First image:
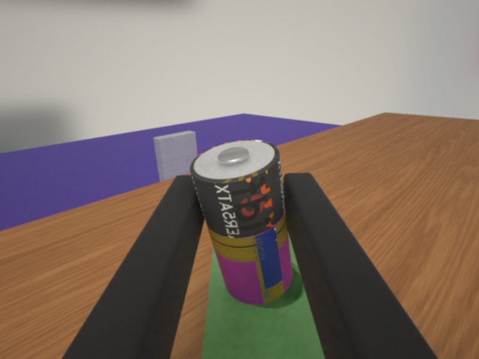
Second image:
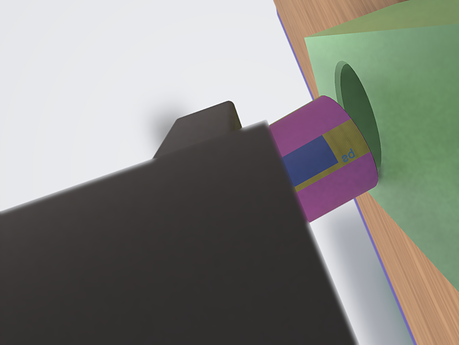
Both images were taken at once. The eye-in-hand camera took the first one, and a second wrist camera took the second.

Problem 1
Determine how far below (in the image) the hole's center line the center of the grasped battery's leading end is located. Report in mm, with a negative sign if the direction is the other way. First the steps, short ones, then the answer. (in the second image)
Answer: Tip at (346, 141), hole at (355, 118)
Gap along the axis ≈ 3.8 mm
Pushed straight in, it lands at (361, 136)
Its miss has a component of 19.0 px toward the bottom of the picture
Scale that way ≈ 4.05 px/mm
Offset = 19.0 / 4.05 = 4.7 mm
=> 4.7
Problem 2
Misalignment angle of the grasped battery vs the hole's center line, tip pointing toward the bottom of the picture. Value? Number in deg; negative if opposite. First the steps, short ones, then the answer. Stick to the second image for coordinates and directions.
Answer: Tip at (346, 141)
10 mm back along its center line: (310, 161)
If it were straight, that would be at (307, 154)
The difference has a component of 7.7 px toward the bottom of the picture
At about 3.99 px/mm, that's 7.7 / 3.99 = 1.9 mm
Its rear end leans asin(1.9 / 10) = 11° that way, so its tip points toward the top of the picture
=> -11
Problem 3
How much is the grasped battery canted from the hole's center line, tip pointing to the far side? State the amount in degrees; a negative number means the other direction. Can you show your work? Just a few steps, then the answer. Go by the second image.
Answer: If it were straight, the grasped battery would be seen about 78° from end-on
It's seen about 73° from end-on
Its rear end leans 78 - 73 = 5° to the near side, so its tip points to the far side
=> 5
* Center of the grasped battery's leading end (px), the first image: (258, 274)
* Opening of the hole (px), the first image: (268, 278)
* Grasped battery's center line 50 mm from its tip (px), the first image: (233, 157)
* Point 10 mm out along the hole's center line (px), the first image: (269, 257)
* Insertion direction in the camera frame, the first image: [0.02, 0.93, 0.38]
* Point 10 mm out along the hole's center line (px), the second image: (316, 131)
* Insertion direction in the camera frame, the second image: [0.94, -0.31, -0.13]
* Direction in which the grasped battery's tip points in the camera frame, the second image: [0.87, -0.49, -0.04]
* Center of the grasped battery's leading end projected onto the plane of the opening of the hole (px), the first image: (258, 282)
